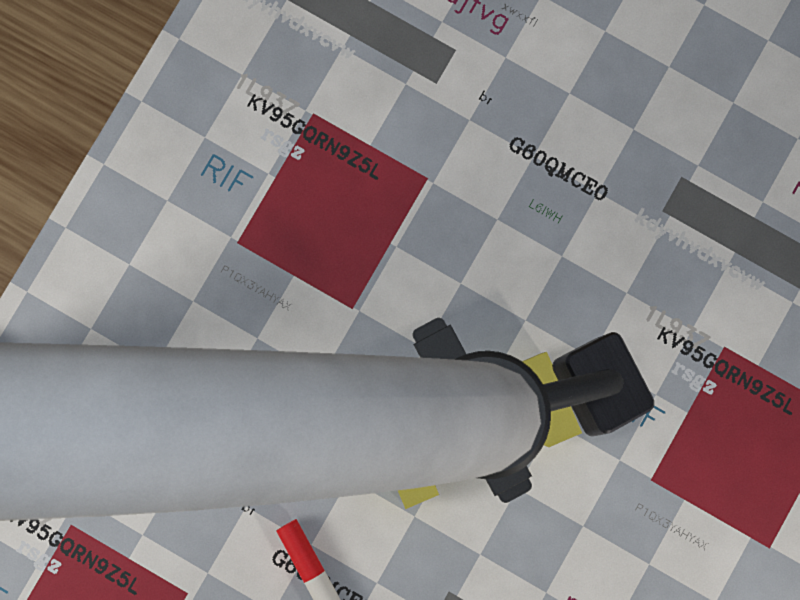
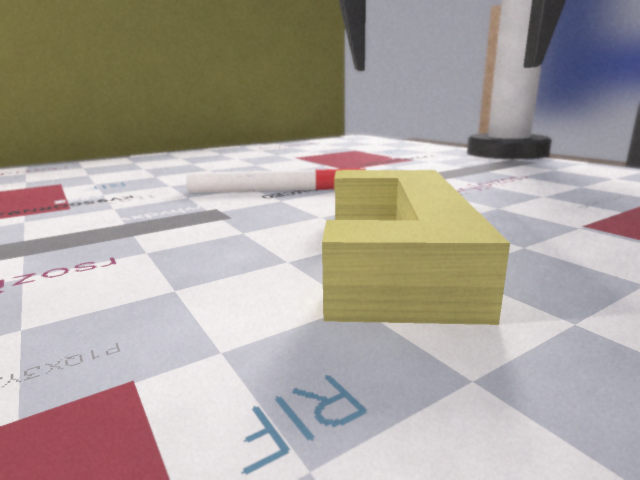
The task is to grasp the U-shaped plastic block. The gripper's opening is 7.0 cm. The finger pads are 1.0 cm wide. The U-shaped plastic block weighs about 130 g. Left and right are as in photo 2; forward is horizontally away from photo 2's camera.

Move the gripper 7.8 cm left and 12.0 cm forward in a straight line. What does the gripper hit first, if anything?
Nothing
